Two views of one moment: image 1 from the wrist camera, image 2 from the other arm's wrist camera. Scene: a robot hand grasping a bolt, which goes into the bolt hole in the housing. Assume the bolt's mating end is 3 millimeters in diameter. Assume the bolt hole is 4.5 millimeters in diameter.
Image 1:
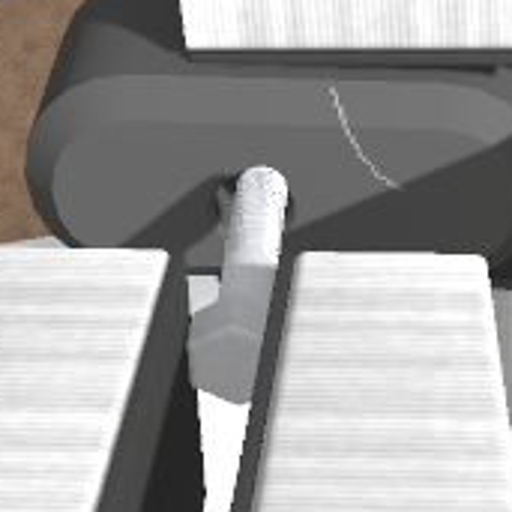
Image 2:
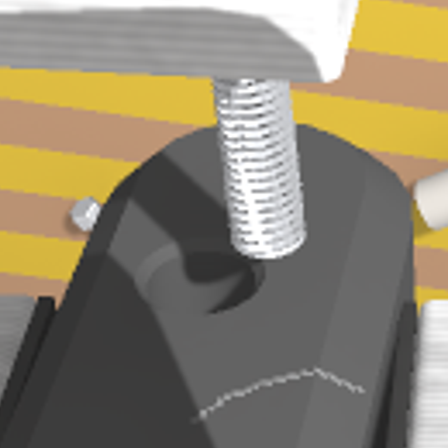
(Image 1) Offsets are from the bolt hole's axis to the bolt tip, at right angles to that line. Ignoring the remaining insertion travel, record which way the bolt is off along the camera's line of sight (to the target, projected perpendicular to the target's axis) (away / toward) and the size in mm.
Toward, 3.3 mm
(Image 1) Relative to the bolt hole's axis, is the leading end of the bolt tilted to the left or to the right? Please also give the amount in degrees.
0.7° right
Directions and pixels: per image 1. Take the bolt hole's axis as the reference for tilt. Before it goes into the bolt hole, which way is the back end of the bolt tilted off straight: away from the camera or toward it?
The back end is tilted 1.7° away from the camera.
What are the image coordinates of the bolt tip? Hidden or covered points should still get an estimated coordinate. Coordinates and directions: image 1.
[262, 186]
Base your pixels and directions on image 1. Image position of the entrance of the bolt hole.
[250, 209]
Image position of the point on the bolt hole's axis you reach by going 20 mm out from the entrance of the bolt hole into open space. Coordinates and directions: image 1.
[222, 412]
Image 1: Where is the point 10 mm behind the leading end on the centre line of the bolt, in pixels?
[247, 286]
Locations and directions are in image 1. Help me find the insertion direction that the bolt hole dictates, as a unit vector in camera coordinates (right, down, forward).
[0.00, -0.56, 0.83]
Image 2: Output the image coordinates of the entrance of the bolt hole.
[200, 275]
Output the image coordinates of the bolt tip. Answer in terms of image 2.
[269, 239]
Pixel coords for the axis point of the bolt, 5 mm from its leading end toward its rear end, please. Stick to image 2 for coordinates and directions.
[256, 132]
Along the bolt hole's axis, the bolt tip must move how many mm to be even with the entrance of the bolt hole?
2.8 mm
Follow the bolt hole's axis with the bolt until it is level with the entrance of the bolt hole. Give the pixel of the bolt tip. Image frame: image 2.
[273, 293]
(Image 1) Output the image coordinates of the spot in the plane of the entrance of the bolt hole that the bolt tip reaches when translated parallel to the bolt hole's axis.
[265, 162]
